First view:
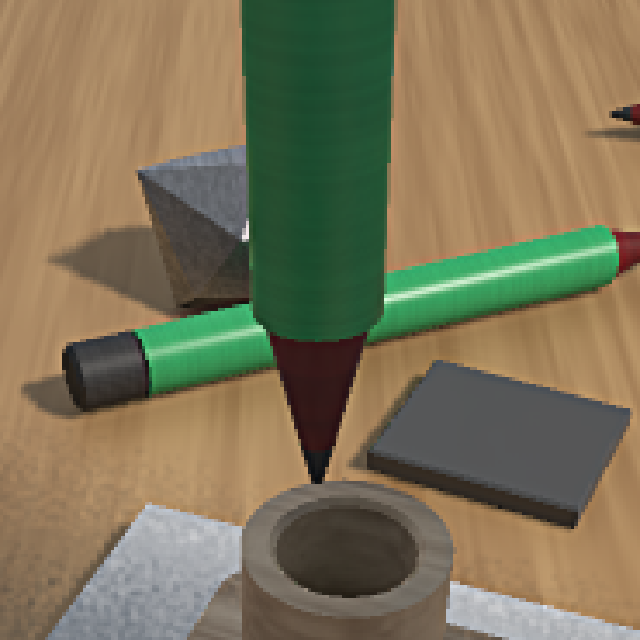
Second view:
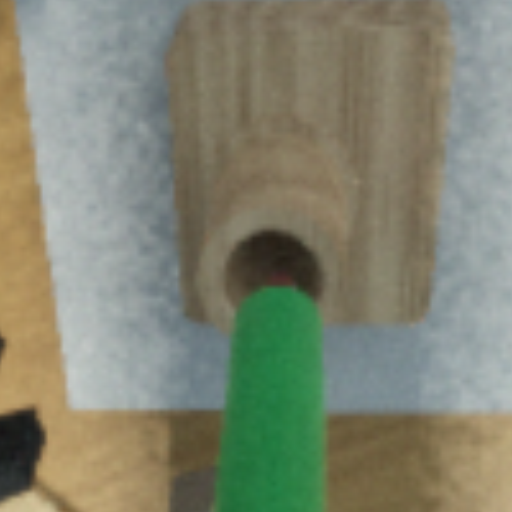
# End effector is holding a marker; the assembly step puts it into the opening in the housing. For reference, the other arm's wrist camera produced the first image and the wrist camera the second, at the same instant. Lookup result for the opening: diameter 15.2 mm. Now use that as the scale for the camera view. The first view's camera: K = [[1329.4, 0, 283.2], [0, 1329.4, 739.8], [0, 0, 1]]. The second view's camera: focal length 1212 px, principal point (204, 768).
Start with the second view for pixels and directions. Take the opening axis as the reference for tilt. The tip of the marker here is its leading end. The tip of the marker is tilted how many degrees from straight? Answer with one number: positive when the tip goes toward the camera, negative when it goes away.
-2°

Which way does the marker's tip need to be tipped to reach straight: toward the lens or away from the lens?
Toward the lens, by 2°.

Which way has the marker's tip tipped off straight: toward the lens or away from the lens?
Away from the lens, by 2°.

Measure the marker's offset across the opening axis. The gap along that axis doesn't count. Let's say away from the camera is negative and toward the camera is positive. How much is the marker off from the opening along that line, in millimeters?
+4 mm

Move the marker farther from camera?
Yes

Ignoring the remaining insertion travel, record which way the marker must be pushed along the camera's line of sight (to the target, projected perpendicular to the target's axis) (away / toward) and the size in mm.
Away, 4 mm

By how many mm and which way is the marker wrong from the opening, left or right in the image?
1 mm right
